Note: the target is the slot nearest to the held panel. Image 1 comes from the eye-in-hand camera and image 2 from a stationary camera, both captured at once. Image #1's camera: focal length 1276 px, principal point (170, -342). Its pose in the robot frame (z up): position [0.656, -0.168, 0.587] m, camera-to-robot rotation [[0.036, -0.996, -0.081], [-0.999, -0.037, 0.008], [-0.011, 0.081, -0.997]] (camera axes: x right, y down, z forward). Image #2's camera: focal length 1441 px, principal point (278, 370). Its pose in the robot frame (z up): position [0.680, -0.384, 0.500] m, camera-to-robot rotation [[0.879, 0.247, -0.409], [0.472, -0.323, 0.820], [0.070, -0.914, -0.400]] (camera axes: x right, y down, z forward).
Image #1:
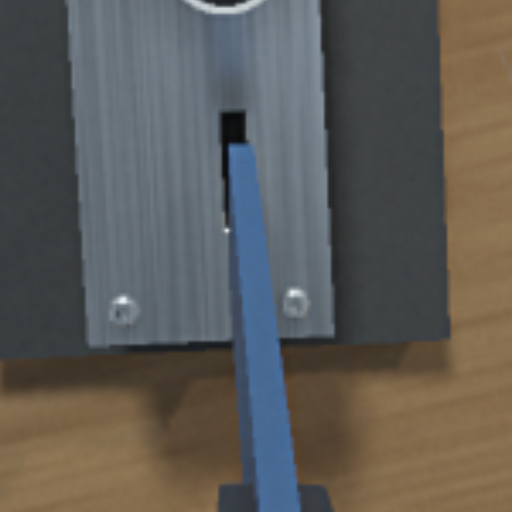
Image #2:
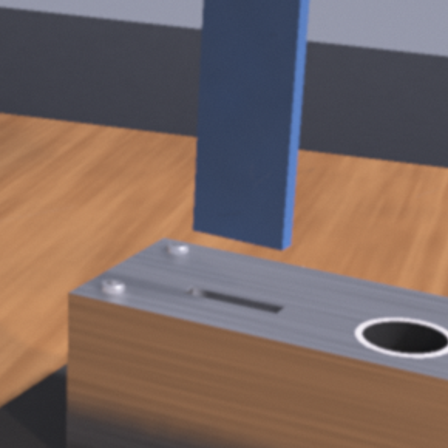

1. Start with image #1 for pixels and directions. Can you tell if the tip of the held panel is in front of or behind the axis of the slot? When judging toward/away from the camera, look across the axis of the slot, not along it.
In front
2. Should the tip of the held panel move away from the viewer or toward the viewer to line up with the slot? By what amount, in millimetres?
0.8 mm away
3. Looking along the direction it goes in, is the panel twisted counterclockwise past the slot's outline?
No.
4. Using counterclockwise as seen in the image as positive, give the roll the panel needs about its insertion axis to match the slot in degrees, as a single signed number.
3
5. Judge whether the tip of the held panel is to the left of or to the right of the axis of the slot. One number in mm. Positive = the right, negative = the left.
0.3
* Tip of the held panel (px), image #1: (240, 205)
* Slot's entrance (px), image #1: (235, 171)
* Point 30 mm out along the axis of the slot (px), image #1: (245, 292)
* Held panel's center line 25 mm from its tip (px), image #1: (251, 316)
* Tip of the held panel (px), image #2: (241, 238)
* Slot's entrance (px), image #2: (233, 299)
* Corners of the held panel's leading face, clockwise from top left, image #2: (192, 231), (201, 226), (290, 246), (282, 251)
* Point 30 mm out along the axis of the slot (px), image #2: (244, 129)
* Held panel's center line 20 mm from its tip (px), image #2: (248, 123)
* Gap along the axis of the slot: 11.3 mm
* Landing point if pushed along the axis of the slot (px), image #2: (237, 300)
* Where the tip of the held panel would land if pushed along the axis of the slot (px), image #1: (237, 165)
